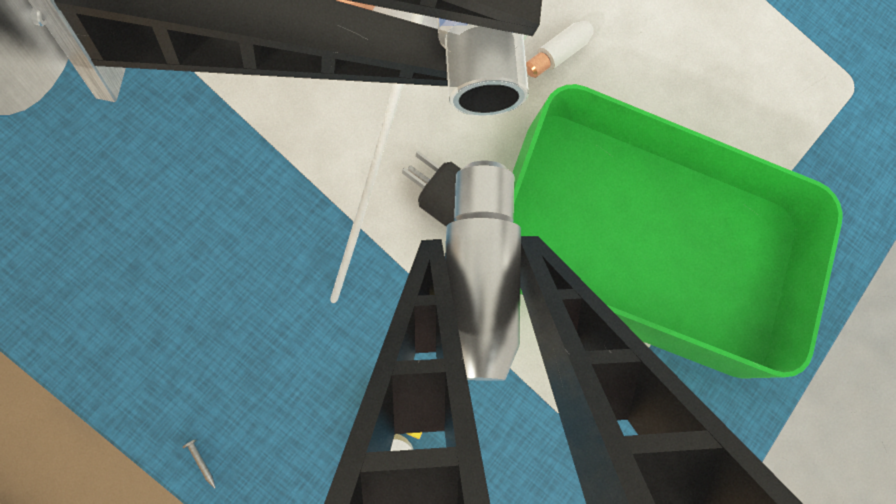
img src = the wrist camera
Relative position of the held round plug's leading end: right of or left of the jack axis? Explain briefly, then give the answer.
Tip at x=485, y=168, jack at x=488, y=99
Gap along the axis ≈ 14.9 mm
Pushed straight in, it lands at x=480, y=106
Its miss has a component of 8.8 px left
Scale that way ≈ 4.48 px/mm
Offset = 8.8 / 4.48 = 2.0 mm
=> Left
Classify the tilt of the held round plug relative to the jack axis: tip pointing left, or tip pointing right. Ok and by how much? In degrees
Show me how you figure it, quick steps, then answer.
Tip at x=485, y=168
30 mm back along its center line: x=481, y=302
If it were straight, that would be at x=495, y=302
The difference has a component of 13.7 px left
At about 4.77 px/mm, that's 13.7 / 4.77 = 2.9 mm
Its tail end leans asin(2.9 / 30) = 6° that way, so its tip points right
=> 6° right
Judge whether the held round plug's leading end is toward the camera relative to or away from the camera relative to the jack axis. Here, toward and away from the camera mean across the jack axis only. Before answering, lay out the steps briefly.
Tip at x=485, y=168, jack at x=488, y=99
Gap along the axis ≈ 14.9 mm
Pushed straight in, it lands at x=480, y=106
Its miss has a component of 6.8 px away from the camera
Scale that way ≈ 2.05 px/mm
Offset = 6.8 / 2.05 = 3.3 mm
=> Away
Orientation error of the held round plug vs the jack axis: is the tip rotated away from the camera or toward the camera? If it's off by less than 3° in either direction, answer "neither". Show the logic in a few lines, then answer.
Tip at x=485, y=168
30 mm back along its center line: x=481, y=302
If it were straight, that would be at x=495, y=302
The difference has a component of 0.4 px toward the camera
At about 0.75 px/mm, that's 0.4 / 0.75 = 0.5 mm
Its tail end leans asin(0.5 / 30) = 1° that way, so its tip points away from the camera
=> neither
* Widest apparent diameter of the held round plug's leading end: 40 px
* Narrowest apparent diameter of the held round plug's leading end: 15 px
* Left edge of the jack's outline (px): x=458, y=101
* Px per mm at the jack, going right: 4.5
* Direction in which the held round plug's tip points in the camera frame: [0.04, -0.97, 0.24]
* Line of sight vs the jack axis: 63°
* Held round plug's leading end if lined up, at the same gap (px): x=493, y=162
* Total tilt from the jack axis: 6°
